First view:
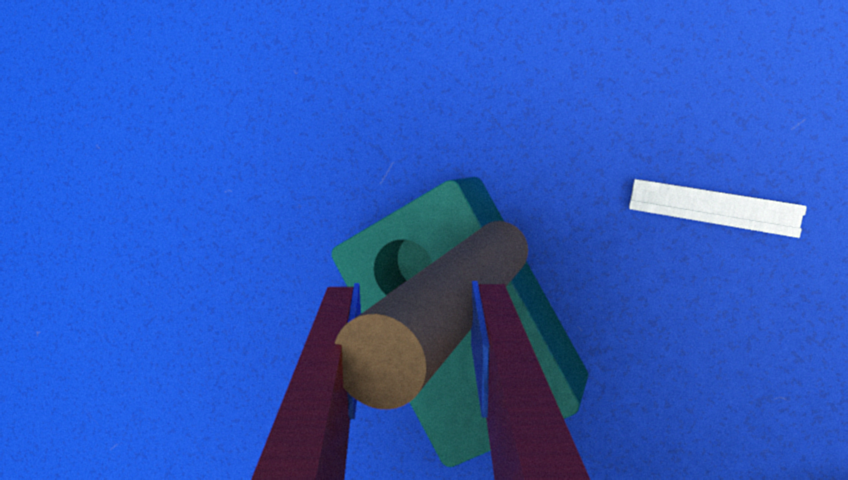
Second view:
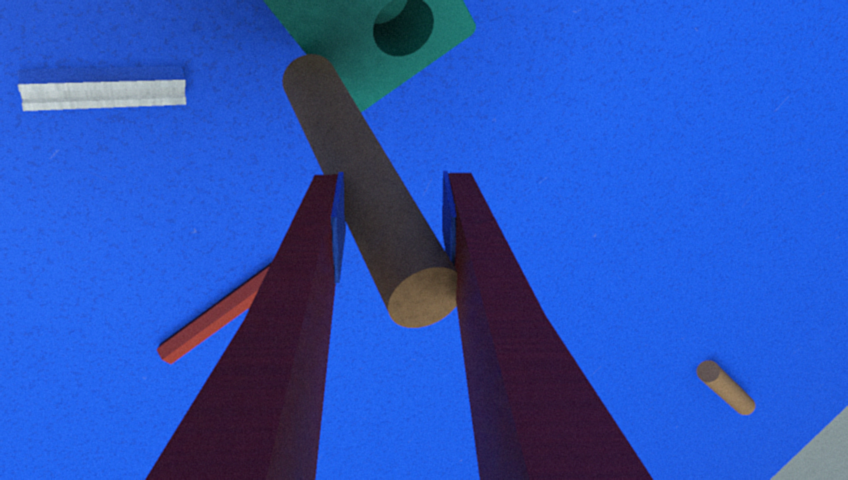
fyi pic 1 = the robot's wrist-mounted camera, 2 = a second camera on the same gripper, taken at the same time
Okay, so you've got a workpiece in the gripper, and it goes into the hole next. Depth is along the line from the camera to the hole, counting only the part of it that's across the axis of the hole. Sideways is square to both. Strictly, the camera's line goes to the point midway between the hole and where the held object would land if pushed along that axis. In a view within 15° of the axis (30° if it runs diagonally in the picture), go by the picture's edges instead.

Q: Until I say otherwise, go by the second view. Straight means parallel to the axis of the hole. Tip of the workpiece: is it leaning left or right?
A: Left.

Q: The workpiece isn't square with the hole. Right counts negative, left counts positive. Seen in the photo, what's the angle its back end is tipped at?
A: -2°

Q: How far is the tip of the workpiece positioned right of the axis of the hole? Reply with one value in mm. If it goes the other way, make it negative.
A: -28

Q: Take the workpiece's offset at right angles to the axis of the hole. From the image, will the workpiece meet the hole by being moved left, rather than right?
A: No

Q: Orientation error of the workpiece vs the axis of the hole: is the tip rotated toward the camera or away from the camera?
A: Away
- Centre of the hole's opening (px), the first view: (403, 270)
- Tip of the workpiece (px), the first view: (500, 249)
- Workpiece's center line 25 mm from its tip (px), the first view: (476, 271)
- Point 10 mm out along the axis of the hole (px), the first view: (390, 276)
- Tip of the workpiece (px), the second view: (309, 79)
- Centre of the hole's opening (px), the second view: (403, 27)
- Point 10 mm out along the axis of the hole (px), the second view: (416, 45)
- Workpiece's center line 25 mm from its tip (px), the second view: (335, 128)
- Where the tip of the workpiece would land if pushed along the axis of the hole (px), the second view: (304, 69)
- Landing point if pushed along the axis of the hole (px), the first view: (504, 246)

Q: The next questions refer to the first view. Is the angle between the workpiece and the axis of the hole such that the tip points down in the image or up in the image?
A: Up

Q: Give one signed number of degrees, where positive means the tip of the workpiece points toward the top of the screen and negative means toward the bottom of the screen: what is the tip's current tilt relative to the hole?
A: 3
